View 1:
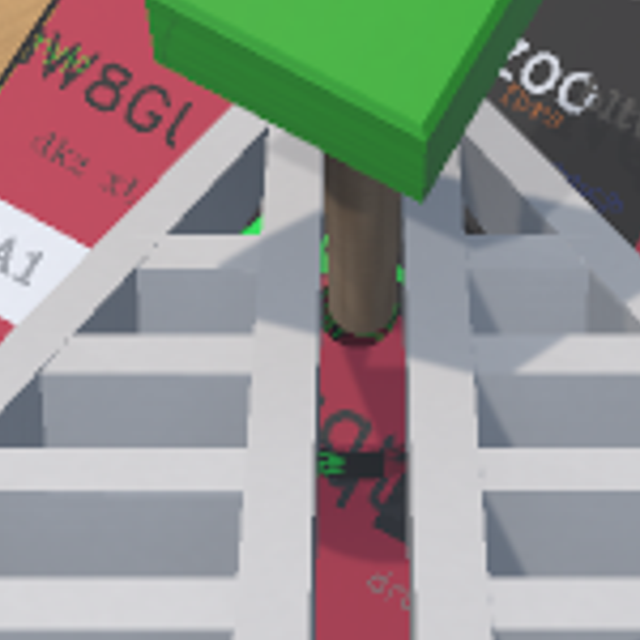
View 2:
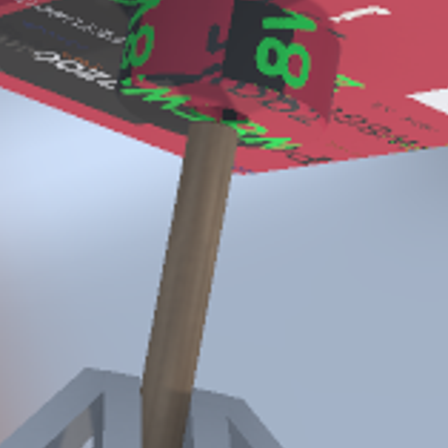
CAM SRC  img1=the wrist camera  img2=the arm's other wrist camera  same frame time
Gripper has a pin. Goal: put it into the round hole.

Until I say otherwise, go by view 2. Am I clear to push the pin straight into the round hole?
Yes. It's lined up and straight, so slide it straight in.
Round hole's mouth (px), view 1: (357, 308)
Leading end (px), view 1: (362, 303)
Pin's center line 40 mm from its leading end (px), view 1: (363, 64)
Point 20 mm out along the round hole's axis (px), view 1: (357, 204)
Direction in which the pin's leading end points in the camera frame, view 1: [0.00, 0.43, 0.90]
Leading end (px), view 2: (214, 127)
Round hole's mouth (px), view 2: (220, 115)
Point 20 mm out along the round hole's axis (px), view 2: (179, 339)
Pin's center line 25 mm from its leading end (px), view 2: (162, 409)
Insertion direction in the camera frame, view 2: [0.18, -0.96, 0.19]
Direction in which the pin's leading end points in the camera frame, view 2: [0.18, -0.96, 0.19]
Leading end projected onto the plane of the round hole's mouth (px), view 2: (217, 114)
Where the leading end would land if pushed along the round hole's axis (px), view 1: (362, 308)

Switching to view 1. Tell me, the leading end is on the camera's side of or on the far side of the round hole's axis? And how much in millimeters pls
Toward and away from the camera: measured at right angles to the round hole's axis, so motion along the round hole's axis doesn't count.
0.0 mm
